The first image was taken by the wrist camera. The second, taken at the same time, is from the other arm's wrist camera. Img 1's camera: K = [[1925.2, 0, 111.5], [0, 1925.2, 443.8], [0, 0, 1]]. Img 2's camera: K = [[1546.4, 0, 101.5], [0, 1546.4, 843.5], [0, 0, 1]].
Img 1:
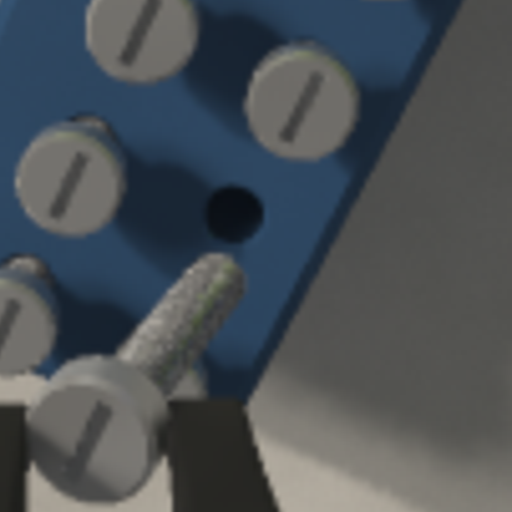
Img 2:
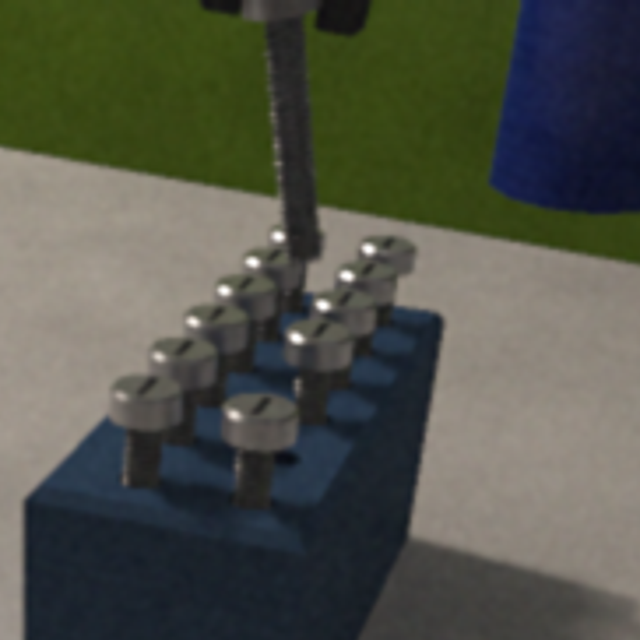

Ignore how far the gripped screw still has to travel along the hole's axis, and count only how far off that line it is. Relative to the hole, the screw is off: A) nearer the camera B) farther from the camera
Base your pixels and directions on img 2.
B
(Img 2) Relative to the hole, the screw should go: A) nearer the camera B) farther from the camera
A
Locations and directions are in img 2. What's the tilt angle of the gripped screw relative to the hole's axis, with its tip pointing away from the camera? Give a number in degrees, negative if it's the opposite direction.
3
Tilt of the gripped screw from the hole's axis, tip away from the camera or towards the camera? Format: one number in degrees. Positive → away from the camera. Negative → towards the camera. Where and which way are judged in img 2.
3
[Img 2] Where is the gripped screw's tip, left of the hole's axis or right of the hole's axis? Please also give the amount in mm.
Left, 0.3 mm
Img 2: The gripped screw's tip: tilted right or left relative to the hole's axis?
Right
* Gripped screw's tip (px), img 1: [218, 280]
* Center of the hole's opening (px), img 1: [234, 216]
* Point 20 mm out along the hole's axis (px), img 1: [221, 275]
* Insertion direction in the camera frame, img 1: [0.12, -0.41, 0.90]
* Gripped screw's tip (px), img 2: [302, 257]
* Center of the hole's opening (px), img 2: [282, 456]
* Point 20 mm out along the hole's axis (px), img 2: [295, 335]
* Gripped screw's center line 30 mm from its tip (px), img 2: [285, 45]
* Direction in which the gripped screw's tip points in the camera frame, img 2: [0.16, 0.77, 0.62]
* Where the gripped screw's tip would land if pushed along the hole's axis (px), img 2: [281, 448]
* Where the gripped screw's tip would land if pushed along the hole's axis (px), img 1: [238, 187]
